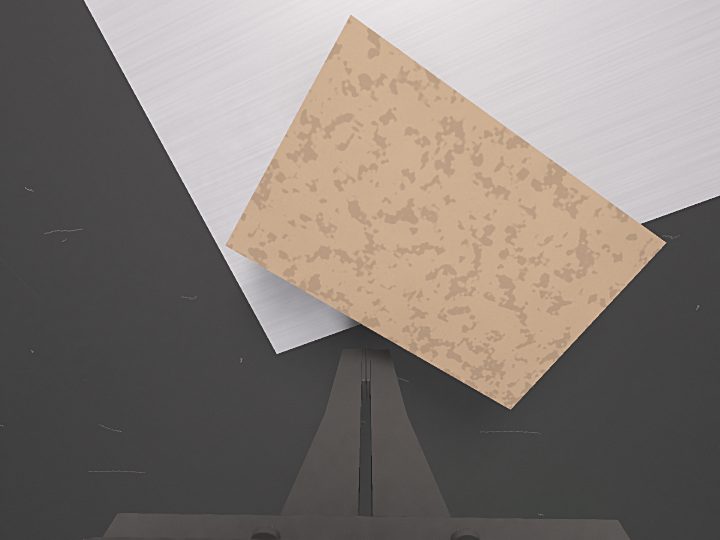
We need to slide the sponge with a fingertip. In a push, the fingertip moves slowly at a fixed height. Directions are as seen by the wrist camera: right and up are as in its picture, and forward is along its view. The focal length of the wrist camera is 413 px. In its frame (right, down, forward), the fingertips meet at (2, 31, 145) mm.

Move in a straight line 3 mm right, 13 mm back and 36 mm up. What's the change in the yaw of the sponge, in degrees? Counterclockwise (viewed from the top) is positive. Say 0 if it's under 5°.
-11

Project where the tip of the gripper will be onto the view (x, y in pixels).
(375, 253)

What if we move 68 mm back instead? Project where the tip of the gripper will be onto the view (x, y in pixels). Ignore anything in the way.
(371, 432)
